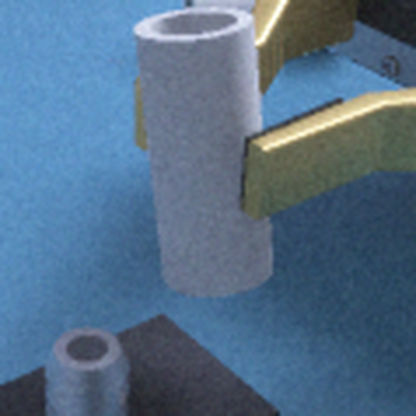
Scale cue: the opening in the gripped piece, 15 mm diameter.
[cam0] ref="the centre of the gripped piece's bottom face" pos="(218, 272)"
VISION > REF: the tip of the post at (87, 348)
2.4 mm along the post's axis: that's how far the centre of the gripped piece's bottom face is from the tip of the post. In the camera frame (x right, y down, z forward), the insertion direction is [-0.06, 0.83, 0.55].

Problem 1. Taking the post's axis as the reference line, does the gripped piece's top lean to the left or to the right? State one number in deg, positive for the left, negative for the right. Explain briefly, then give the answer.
Leading end at (218, 272)
30 mm back along its center line: (203, 118)
If it were straight, that would be at (229, 130)
The difference has a component of 25.3 px to the left
At about 5.81 px/mm, that's 25.3 / 5.81 = 4.4 mm
Its top leans asin(4.4 / 30) = 8° that way, so its leading end points to the right
=> 8

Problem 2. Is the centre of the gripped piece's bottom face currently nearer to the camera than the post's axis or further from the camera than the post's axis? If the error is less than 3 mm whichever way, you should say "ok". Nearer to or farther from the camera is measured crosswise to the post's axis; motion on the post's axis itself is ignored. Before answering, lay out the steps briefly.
Leading end at (218, 272), post at (87, 348)
Gap along the axis ≈ 2.4 mm
Pushed straight on, it lands at (217, 283)
Its miss has a component of 69.9 px further from the camera
Scale that way ≈ 3.49 px/mm
Offset = 69.9 / 3.49 = 20.0 mm
=> further

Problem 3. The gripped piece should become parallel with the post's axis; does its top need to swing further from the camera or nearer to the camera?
nearer

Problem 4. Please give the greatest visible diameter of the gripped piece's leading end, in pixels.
110

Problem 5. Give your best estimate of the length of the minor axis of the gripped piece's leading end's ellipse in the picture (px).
48

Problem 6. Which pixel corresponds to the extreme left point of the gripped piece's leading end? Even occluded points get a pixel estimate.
(163, 277)

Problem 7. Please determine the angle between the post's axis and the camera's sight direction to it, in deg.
50

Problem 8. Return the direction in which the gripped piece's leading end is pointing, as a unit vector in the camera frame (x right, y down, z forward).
[0.09, 0.91, 0.40]

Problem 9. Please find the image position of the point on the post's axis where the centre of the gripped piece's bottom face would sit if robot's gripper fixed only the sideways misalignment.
(87, 337)

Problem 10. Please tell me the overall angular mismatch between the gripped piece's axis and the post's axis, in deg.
13
